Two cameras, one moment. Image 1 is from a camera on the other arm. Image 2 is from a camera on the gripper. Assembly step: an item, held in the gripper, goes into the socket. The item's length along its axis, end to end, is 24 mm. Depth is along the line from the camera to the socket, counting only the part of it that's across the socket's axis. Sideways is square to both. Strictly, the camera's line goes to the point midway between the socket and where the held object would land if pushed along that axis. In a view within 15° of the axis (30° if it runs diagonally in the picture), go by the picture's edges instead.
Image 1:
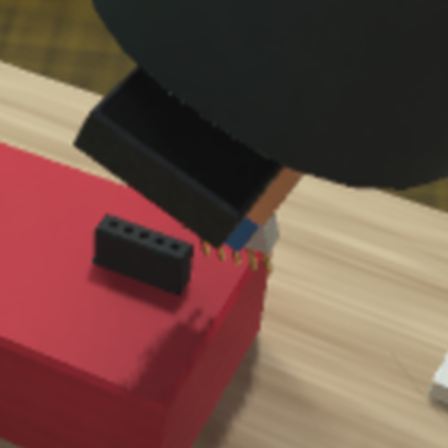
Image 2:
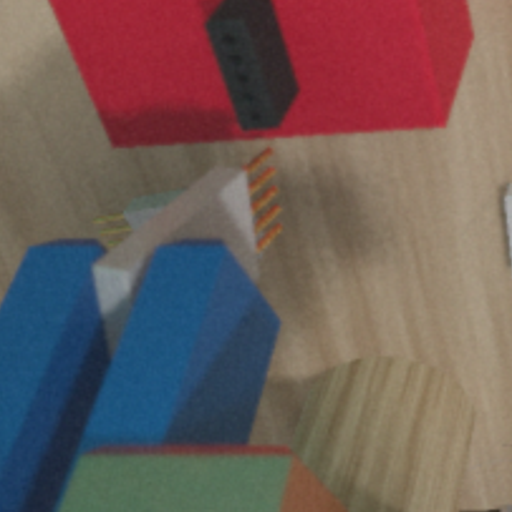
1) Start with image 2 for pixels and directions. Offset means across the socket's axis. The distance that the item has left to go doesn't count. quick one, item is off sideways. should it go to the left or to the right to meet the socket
to the left

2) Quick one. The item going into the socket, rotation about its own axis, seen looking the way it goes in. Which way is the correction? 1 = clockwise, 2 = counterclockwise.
2

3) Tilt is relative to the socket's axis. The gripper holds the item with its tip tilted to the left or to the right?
The tip is tilted to the right.

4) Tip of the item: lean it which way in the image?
Left

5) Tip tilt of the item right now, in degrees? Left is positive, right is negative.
-15°

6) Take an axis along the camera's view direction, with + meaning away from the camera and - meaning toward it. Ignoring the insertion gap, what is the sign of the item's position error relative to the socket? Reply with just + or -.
+

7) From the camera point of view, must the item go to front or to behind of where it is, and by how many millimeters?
To front, 12 mm
